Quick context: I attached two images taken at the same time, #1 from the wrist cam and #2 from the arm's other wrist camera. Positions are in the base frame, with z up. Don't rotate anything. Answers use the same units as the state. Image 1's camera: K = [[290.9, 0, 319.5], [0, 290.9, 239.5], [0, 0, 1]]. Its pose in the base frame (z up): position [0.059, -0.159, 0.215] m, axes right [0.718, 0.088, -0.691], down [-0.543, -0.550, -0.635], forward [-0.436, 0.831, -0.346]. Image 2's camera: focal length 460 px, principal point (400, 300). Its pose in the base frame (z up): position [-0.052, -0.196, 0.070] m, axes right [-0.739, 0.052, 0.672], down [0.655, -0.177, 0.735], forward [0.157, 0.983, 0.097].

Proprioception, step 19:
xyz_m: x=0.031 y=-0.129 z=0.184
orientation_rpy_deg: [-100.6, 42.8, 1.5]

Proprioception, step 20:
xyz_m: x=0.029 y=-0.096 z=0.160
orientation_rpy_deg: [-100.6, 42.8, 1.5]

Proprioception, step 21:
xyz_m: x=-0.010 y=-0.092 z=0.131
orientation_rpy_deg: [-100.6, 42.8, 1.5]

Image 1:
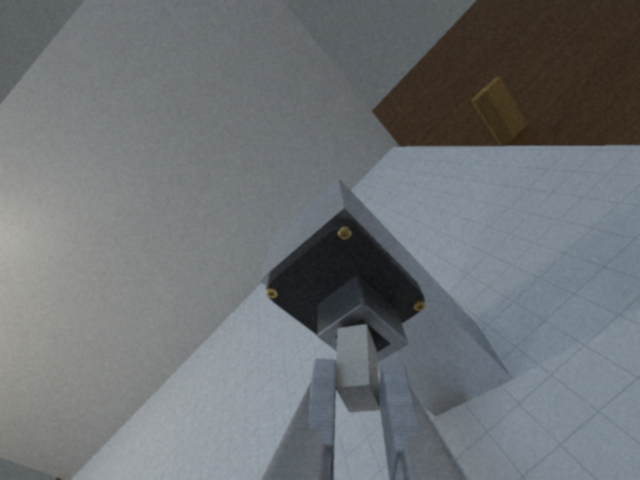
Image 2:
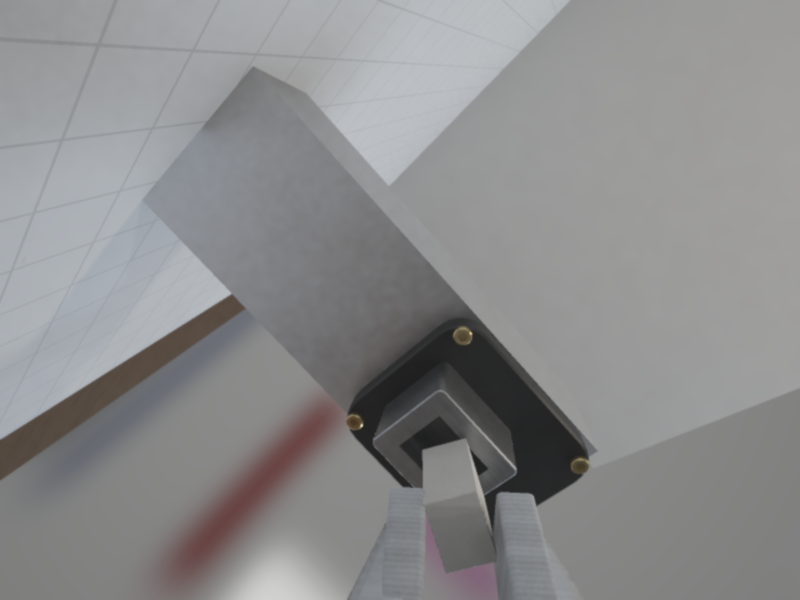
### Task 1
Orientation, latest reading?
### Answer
[-100.6, 42.8, 1.5]

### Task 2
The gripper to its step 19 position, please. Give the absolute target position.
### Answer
x=0.031 y=-0.129 z=0.184
